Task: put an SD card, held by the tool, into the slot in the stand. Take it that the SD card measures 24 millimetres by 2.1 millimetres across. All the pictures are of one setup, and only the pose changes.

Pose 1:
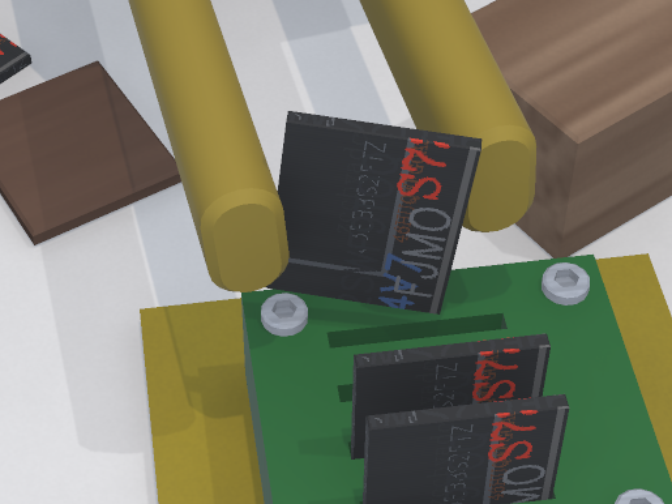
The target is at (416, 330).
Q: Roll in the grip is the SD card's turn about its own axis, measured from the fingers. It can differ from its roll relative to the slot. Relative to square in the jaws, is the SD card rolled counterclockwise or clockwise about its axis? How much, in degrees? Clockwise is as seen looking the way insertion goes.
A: Clockwise, 21.4°

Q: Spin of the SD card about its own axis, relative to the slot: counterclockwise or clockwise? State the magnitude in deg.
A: Clockwise, 14.6°
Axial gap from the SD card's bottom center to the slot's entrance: 5.7 mm

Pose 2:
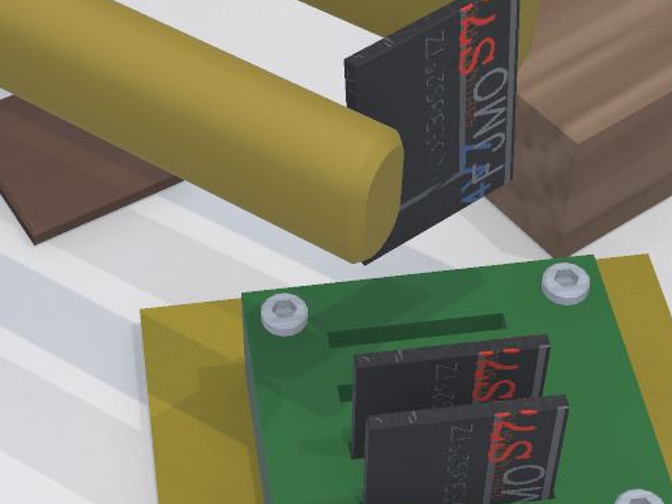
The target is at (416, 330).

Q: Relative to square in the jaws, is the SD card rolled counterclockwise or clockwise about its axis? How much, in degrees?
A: Clockwise, 20.7°

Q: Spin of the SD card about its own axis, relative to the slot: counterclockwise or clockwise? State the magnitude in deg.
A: Counterclockwise, 28.6°

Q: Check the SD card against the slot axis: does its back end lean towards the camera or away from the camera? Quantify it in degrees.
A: Away, 2.5°
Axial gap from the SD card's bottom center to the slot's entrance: 24.8 mm

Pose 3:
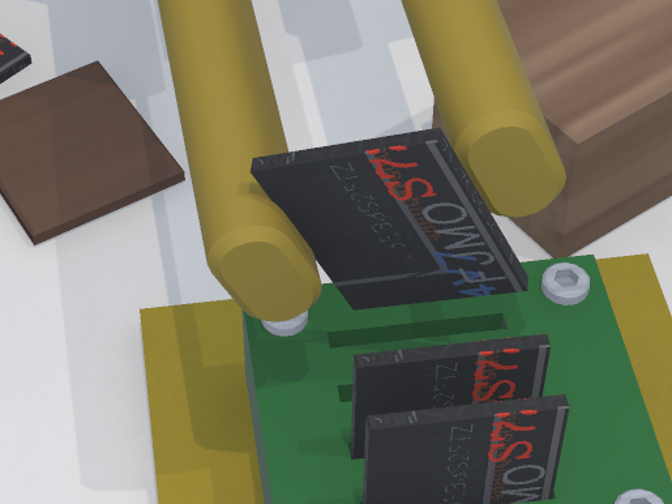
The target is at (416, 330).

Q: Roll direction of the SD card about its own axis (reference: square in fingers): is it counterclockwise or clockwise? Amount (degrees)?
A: Clockwise, 20.5°

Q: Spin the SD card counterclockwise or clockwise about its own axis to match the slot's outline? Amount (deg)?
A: Counterclockwise, 18.2°

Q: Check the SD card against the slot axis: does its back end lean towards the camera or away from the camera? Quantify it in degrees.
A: Towards, 7.1°
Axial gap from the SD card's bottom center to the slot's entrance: 14.0 mm

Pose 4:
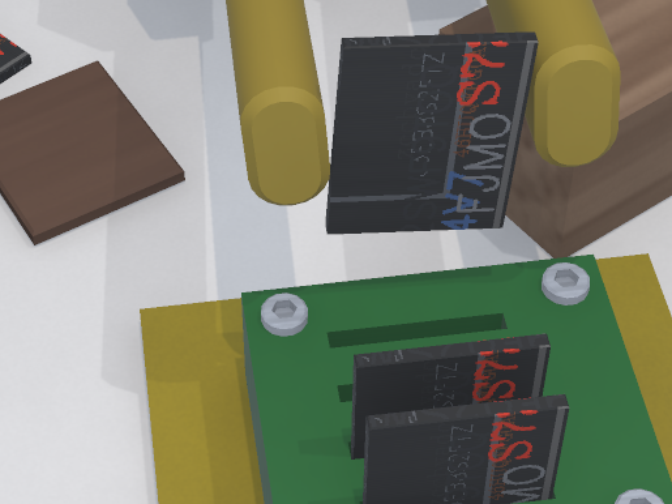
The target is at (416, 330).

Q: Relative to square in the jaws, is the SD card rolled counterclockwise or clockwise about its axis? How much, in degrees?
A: Counterclockwise, 0.1°

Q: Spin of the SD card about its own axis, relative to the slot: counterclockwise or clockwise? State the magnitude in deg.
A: Clockwise, 1.9°

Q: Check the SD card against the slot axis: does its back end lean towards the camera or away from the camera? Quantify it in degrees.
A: Away, 4.0°
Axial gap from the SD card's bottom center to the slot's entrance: 12.8 mm

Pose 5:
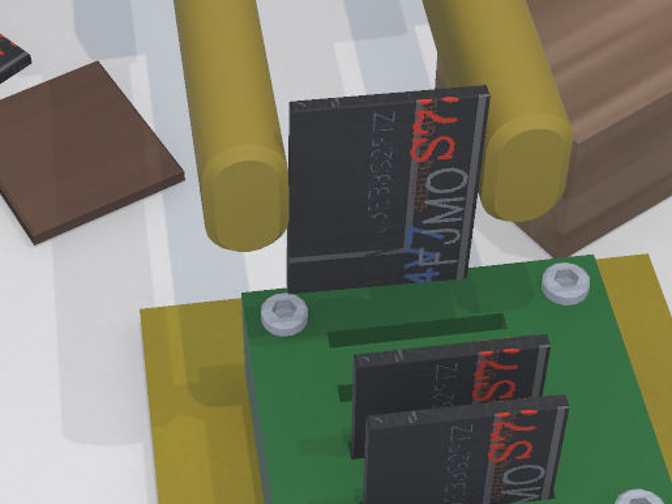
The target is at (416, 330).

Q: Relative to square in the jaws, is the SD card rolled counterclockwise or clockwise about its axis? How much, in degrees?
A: 0.0°

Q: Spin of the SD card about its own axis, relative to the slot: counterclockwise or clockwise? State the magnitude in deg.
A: Counterclockwise, 0.1°

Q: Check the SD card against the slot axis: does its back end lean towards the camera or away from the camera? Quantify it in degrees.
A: Away, 3.3°
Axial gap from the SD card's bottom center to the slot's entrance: 11.3 mm

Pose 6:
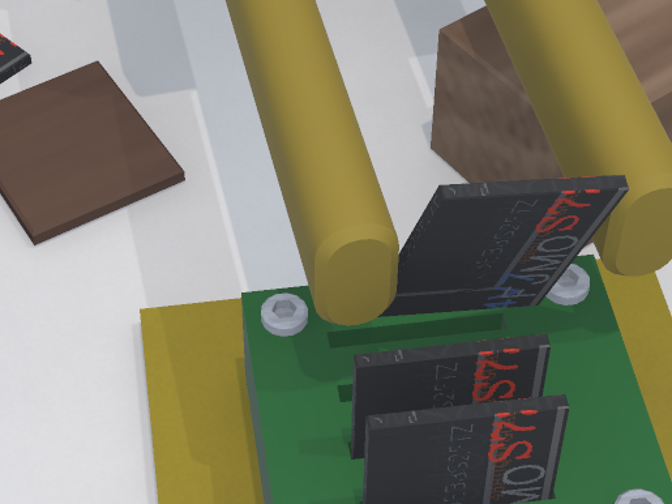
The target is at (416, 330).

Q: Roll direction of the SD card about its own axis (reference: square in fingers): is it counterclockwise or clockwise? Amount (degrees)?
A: Clockwise, 1.4°

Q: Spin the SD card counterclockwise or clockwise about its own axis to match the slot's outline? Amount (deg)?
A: Clockwise, 4.5°

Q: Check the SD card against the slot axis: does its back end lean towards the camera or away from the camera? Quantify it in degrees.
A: Towards, 10.9°
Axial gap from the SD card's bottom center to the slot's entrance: 4.8 mm

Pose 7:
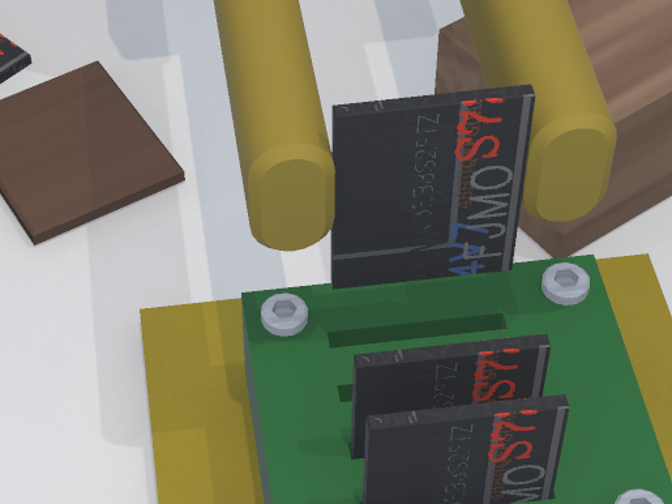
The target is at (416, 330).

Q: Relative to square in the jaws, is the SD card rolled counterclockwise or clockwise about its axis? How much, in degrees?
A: 0.0°

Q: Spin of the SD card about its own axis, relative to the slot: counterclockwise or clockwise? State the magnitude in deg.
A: 0.0°

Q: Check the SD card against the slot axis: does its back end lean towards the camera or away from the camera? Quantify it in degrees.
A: 0.0°
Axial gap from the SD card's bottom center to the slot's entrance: 11.8 mm

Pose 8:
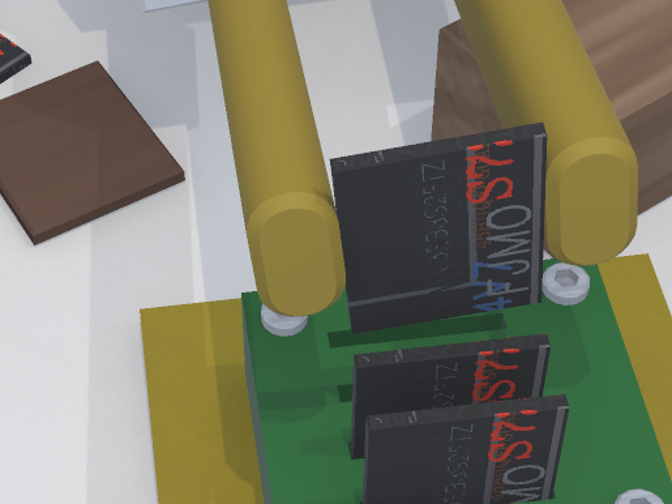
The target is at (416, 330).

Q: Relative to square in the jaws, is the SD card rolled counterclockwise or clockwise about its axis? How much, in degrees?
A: Clockwise, 0.6°

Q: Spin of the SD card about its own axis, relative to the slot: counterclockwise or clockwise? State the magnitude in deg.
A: 0.0°

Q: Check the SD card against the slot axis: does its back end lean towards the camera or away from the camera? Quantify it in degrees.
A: Towards, 4.4°
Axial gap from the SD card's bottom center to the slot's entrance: 17.5 mm
